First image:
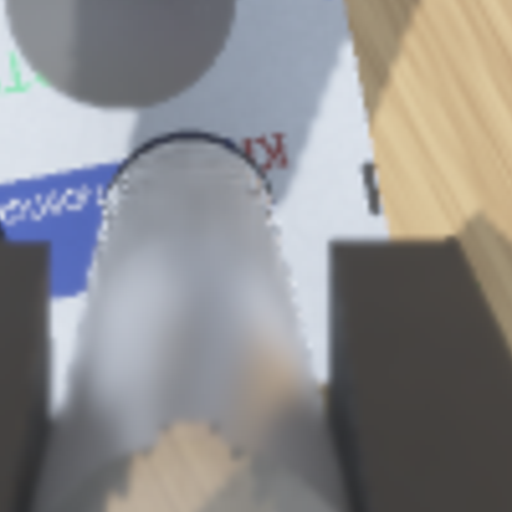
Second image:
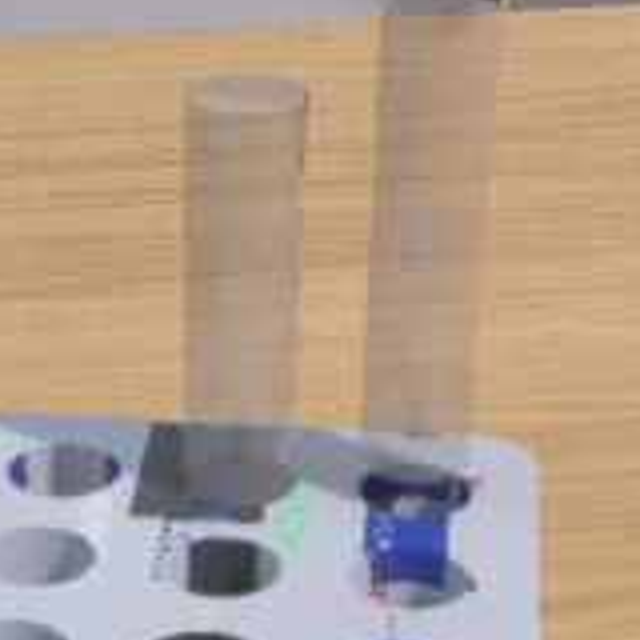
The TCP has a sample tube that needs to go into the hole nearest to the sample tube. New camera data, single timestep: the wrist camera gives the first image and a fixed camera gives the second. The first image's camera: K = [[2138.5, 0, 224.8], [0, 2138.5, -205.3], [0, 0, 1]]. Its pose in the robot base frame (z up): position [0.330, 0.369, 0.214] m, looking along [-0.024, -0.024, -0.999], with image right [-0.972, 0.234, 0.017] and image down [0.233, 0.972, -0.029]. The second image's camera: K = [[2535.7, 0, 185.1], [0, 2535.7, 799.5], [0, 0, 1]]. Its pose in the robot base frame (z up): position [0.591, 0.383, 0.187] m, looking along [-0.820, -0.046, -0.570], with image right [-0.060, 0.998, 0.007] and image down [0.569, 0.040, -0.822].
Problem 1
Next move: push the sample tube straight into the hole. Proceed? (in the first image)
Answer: Yes. It's lined up and straight, so push it straight in.
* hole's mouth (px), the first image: (189, 219)
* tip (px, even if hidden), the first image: (189, 224)
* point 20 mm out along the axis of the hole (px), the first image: (189, 271)
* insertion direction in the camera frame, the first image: [-0.02, 0.03, 1.00]
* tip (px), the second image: (415, 460)
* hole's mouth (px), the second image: (415, 490)
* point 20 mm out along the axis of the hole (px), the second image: (425, 325)
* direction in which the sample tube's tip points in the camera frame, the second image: [0.00, 0.82, 0.57]
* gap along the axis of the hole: 3.8 mm
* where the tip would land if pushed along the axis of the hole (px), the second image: (413, 490)
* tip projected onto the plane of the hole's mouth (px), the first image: (189, 216)
